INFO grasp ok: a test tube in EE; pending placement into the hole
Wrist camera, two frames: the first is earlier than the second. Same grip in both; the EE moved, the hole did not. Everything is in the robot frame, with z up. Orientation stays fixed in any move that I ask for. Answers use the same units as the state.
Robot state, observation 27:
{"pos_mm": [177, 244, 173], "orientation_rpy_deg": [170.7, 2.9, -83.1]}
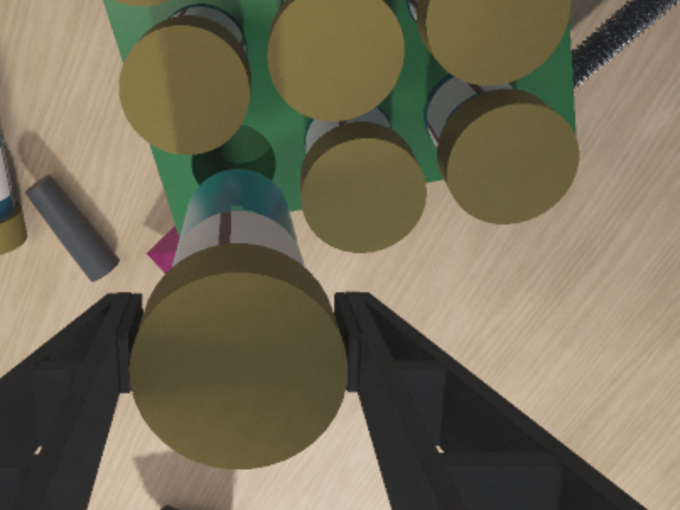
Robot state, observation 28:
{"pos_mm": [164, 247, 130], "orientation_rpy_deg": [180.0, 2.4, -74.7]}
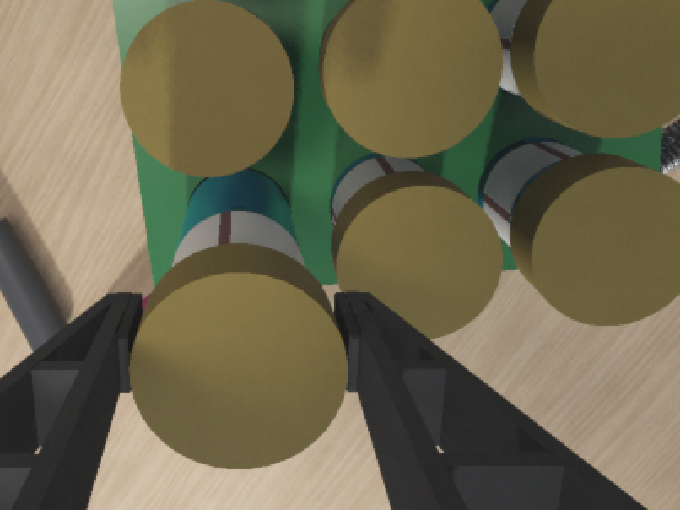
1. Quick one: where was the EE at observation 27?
[177, 244, 173]
